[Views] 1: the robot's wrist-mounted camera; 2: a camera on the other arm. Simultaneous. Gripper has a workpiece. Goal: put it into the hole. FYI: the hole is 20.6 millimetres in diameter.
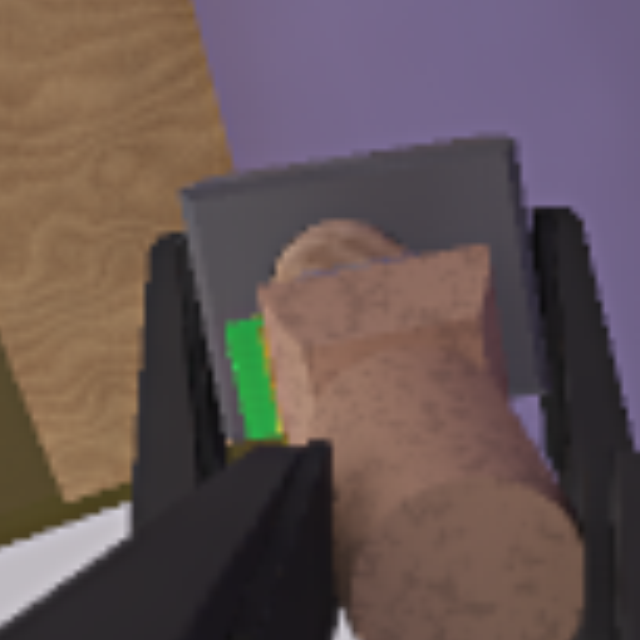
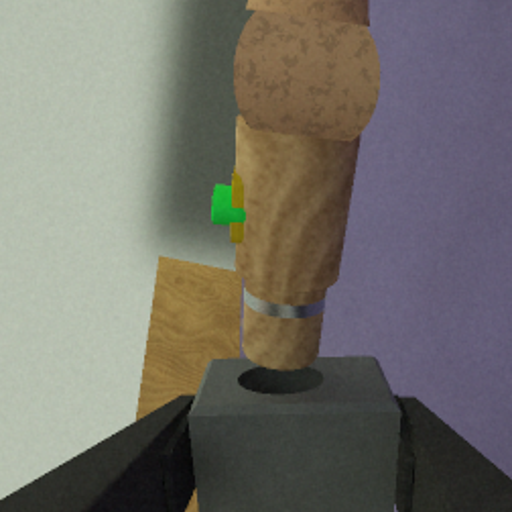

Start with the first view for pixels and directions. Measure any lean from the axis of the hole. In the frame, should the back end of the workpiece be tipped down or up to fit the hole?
up

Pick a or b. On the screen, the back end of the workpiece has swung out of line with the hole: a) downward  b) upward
a

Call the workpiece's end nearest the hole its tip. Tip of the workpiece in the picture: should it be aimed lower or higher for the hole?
lower

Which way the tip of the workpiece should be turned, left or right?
It should be turned to the right.

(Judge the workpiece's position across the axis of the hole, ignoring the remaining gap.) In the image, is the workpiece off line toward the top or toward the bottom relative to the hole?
Toward the top
